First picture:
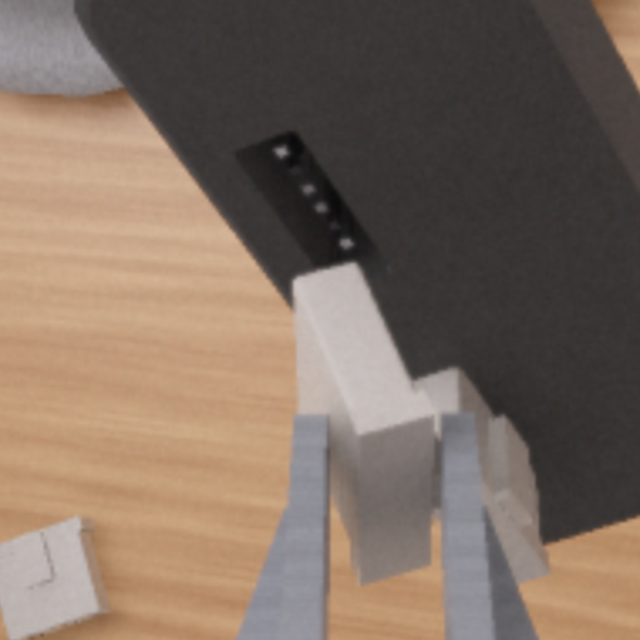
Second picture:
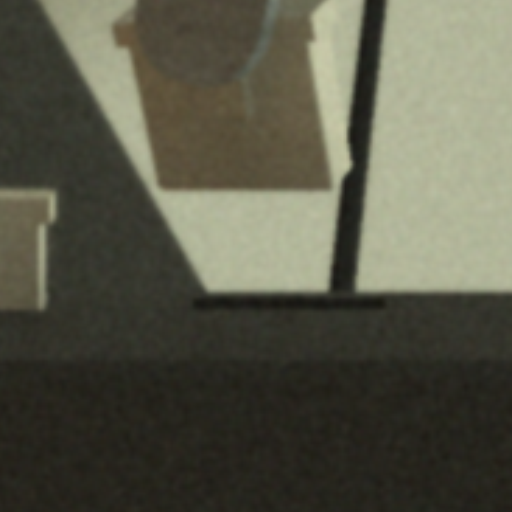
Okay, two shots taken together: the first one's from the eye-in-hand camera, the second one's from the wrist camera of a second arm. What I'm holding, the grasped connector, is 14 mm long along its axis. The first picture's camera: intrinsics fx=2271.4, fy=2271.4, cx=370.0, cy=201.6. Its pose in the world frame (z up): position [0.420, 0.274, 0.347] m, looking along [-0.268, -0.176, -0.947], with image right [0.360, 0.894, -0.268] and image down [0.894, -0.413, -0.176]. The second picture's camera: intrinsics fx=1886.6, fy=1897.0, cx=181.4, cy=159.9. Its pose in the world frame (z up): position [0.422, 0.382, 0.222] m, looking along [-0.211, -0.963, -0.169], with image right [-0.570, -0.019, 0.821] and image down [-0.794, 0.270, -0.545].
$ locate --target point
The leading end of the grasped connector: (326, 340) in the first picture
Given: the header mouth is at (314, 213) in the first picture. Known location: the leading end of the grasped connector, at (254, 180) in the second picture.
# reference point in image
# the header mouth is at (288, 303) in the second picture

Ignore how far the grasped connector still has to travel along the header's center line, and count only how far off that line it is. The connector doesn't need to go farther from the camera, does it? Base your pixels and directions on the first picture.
No, it doesn't.
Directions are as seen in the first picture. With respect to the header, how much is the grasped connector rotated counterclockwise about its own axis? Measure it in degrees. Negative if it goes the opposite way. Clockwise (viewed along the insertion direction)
-26
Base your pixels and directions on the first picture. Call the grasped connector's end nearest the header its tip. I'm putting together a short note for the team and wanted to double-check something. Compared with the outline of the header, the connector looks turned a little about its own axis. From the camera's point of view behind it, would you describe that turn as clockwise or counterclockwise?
Clockwise
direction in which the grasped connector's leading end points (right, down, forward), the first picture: [-0.32, -0.69, 0.65]
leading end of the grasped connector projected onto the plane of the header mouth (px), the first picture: (327, 239)
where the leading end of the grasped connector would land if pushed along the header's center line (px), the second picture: (253, 302)
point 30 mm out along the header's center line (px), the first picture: (308, 557)
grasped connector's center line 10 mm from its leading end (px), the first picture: (374, 452)
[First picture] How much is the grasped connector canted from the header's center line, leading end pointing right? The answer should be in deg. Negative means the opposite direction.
-19
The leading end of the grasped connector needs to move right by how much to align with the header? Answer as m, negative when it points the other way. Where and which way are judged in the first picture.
-0.0010
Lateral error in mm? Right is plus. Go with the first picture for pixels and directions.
1.0 mm
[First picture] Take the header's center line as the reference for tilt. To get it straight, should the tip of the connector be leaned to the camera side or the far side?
Lean it 3° to the far side.
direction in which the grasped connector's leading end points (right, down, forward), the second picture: [0.19, 0.91, 0.37]
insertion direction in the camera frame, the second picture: [0.00, 0.99, 0.12]
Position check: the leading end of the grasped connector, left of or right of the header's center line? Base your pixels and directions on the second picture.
left
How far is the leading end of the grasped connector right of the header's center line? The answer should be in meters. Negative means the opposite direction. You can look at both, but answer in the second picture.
-0.0027
